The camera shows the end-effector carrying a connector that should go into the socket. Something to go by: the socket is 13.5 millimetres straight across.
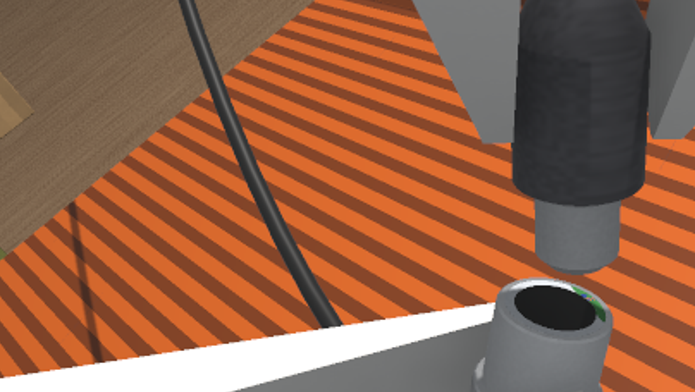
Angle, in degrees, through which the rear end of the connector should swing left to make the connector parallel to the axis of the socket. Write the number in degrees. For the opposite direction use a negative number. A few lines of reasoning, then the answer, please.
Tip at [576, 260]
30 mm back along its center line: [579, 73]
If it were straight, that would be at [616, 76]
The difference has a component of 37.1 px left
At about 7.12 px/mm, that's 37.1 / 7.12 = 5.2 mm
Its rear end leans asin(5.2 / 30) = 10° that way, so its tip points right
=> -10
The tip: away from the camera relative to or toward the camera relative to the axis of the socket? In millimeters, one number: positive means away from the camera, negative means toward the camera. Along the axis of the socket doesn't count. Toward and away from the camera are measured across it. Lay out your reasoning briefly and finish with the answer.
Tip at [576, 260], socket at [555, 307]
Gap along the axis ≈ 11.3 mm
Pushed straight in, it lands at [562, 322]
Its miss has a component of 12.9 px toward the camera
Scale that way ≈ 3.25 px/mm
Offset = 12.9 / 3.25 = 4.0 mm
=> -4.0
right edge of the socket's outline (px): [596, 316]
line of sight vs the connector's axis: 61°
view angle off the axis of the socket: 59°
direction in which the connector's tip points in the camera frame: [0.02, 0.92, 0.39]
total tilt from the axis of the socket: 10°
